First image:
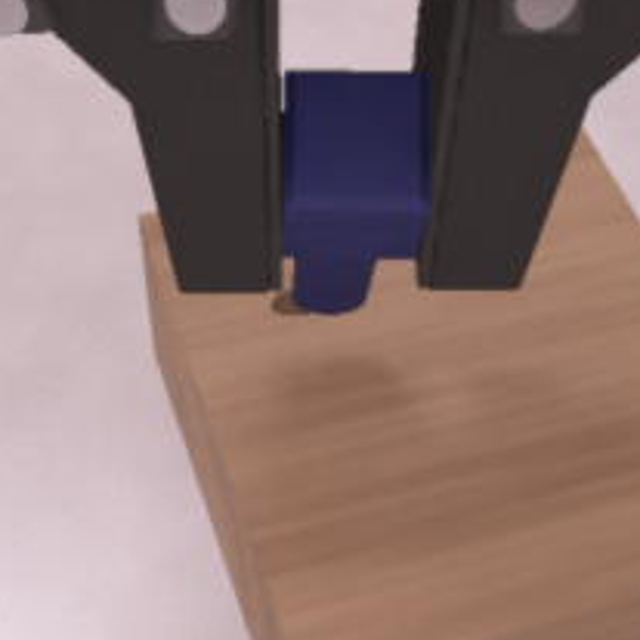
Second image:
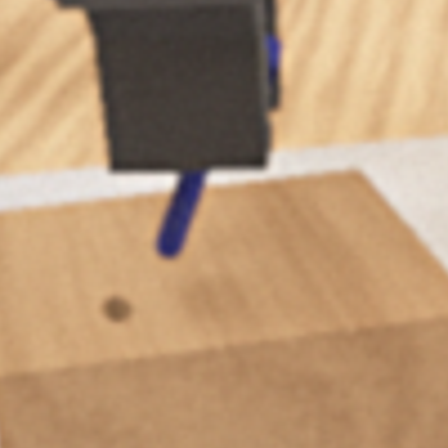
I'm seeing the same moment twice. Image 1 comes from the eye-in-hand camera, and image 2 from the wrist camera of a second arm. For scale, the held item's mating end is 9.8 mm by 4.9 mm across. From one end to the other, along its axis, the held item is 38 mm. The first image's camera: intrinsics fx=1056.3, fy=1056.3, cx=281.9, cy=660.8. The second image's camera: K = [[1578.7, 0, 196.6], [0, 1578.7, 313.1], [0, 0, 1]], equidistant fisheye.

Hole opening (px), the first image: [305, 300]
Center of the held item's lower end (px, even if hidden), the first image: [328, 298]
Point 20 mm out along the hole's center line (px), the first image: [313, 182]
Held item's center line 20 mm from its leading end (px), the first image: [341, 224]
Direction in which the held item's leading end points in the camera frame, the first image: [-0.03, 0.06, 1.00]
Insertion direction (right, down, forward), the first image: [-0.03, 0.42, 0.91]
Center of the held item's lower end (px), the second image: [167, 248]
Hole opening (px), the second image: [116, 309]
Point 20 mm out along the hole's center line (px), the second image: [106, 195]
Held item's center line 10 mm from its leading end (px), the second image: [186, 194]
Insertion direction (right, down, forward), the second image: [0.06, 0.91, 0.42]
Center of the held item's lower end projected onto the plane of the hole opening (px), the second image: [171, 302]
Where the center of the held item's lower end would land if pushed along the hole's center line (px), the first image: [324, 349]
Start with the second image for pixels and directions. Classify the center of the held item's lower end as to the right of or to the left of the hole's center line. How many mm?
Right, 9 mm
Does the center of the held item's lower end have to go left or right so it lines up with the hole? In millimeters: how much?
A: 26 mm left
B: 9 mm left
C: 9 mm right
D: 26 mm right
B
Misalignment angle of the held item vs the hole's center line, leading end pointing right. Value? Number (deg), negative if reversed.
-21
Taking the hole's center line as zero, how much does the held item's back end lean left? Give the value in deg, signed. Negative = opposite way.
-21
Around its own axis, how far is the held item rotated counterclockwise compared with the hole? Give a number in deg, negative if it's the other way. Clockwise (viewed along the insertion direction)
-17
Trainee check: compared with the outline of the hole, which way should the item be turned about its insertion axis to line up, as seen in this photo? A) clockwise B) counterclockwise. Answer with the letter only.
B
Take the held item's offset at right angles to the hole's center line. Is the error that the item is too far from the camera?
Yes
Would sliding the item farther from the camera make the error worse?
Yes
